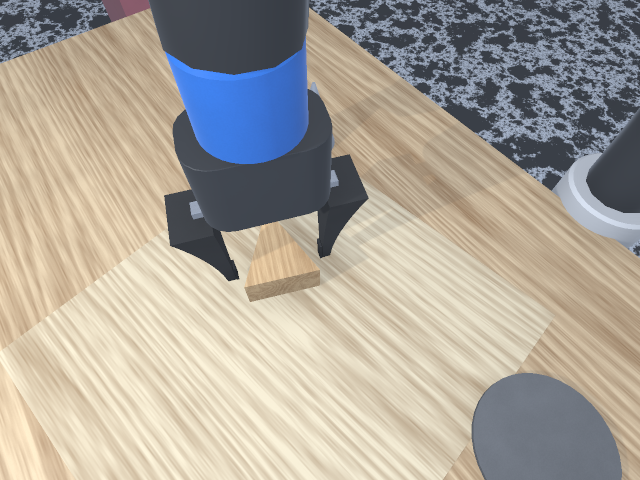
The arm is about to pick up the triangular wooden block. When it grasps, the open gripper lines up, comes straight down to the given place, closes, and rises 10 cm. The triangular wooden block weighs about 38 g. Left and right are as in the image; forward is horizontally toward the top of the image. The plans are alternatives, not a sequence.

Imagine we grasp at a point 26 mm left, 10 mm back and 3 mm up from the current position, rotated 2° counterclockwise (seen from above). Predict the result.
A finger hits the triangular wooden block on the way in.

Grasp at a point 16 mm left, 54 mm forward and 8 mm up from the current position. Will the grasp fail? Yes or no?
Yes

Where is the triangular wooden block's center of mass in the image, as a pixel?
[278, 262]

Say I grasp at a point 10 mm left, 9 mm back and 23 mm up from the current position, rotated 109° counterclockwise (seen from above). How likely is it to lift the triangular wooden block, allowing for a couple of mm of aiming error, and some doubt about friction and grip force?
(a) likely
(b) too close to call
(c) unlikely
c

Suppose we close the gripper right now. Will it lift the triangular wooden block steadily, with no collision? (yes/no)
yes

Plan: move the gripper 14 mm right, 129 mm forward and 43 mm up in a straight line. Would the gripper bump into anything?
No

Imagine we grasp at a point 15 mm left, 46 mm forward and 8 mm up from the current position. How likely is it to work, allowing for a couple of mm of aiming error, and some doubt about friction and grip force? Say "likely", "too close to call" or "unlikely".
too close to call

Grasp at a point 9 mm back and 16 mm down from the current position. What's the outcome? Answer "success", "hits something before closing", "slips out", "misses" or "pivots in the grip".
hits something before closing

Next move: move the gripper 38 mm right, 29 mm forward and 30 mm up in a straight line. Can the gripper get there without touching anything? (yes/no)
no
